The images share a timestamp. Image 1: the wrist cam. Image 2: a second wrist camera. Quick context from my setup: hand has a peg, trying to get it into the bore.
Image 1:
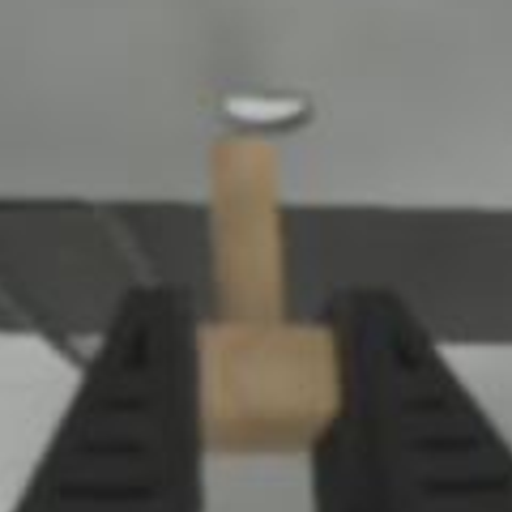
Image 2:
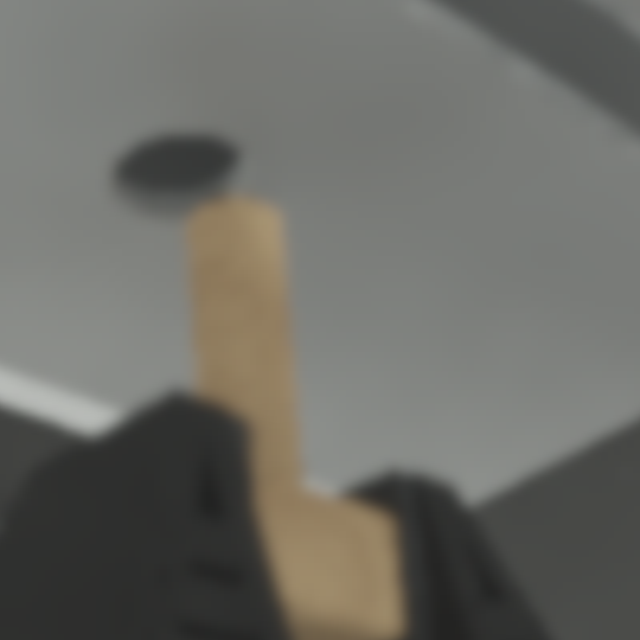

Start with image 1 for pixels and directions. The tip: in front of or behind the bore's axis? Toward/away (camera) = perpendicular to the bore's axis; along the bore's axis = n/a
behind

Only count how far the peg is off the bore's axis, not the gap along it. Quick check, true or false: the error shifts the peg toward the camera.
False

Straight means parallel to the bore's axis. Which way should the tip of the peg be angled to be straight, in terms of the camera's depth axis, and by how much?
Toward the camera, 4°

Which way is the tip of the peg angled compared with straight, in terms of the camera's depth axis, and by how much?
Away from the camera, 4°

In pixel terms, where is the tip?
[238, 143]

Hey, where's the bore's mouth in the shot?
[268, 113]

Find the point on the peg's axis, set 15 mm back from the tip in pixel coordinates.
[248, 281]

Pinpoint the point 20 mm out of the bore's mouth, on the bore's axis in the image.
[283, 305]

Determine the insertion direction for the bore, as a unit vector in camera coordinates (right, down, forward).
[-0.02, -0.91, 0.42]

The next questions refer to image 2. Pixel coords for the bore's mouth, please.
[180, 177]

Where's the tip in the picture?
[232, 211]

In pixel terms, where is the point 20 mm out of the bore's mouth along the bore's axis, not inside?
[208, 446]

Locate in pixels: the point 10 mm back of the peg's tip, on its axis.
[242, 347]

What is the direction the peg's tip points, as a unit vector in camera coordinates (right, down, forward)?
[-0.02, -0.87, 0.48]

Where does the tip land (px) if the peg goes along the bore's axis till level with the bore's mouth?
[228, 180]

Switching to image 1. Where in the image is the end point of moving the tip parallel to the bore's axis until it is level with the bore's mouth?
[236, 121]

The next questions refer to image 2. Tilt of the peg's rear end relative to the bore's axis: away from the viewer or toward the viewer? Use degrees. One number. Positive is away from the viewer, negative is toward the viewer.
3
